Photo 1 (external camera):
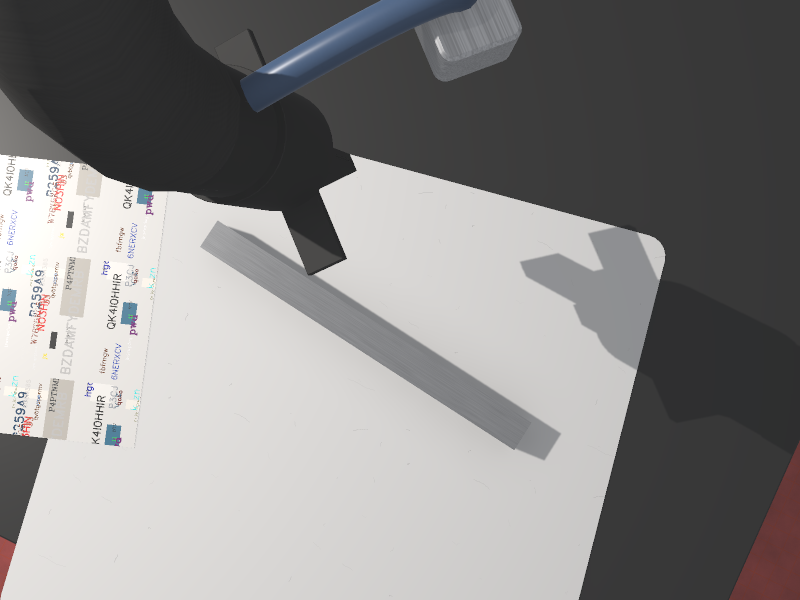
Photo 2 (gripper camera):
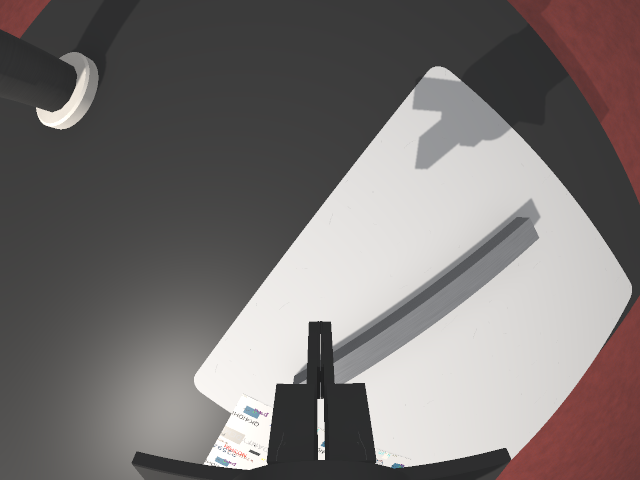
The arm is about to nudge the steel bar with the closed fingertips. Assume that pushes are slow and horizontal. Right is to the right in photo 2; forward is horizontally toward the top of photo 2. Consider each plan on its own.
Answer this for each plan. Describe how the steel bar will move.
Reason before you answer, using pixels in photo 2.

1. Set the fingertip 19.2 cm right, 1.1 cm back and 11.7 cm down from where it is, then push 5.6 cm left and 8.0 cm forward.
Center of mass: [422, 311]
Path: [513, 291] to [469, 207]
Looking along the push, its line passes 8.9 cm right of the center of mass.
Pushing on the right turns it counterclockwise.
Answer: It slides, and turns counterclockwise by about 25° (seen from above).

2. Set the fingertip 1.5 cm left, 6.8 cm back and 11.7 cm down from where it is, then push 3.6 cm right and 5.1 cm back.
Center of mass: [422, 311]
Path: [303, 356] to [341, 402]
Looking along the push, its line passes 11.3 cm right of the center of mass.
Pushing on the right turns it counterclockwise.
Answer: It slides, and turns counterclockwise by about 20° (seen from above).

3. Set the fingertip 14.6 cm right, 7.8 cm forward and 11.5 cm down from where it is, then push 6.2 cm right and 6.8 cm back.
Center of mass: [422, 311]
Path: [479, 198] to [528, 270]
Looking along the push, its line passes 10.9 cm left of the center of mass.
Pushing on the left turns it clockwise.
Answer: It slides, and turns clockwise by about 20° (seen from above).

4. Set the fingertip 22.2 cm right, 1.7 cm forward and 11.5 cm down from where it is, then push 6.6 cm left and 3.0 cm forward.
Center of mass: [422, 311]
Path: [539, 262] to [488, 232]
Looking along the push, its line passes 9.2 cm right of the center of mass.
Pushing on the right turns it counterclockwise.
Answer: It slides, and turns counterclockwise by about 15° (seen from above).

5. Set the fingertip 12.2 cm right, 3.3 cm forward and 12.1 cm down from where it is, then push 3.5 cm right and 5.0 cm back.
Center of mass: [422, 311]
Path: [452, 246] to [481, 297]
Looking along the push, its line passes 5.7 cm left of the center of mass.
Pushing on the left turns it clockwise.
Answer: It slides, and turns clockwise by about 20° (seen from above).

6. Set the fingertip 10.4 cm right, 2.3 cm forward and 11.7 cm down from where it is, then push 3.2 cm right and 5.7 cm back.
Center of mass: [422, 311]
Path: [436, 258] to [463, 317]
Looking along the push, its line passes 3.3 cm left of the center of mass.
Pushing on the left turns it clockwise.
Answer: It slides, and turns clockwise by about 25° (seen from above).

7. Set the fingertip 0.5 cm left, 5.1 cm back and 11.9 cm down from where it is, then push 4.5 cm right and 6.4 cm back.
Center of mass: [422, 311]
Path: [313, 340] to [359, 397]
Looking along the push, its line passes 9.6 cm right of the center of mass.
Pushing on the right turns it counterclockwise.
Answer: It slides, and turns counterclockwise by about 25° (seen from above).

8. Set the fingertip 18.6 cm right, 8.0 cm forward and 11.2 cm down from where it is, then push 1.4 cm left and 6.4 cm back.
Center of mass: [422, 311]
Path: [516, 198] to [502, 265]
Looking along the push, its line passes 6.7 cm left of the center of mass.
Pushing on the left turns it clockwise.
Answer: It slides, and turns clockwise by about 15° (seen from above).
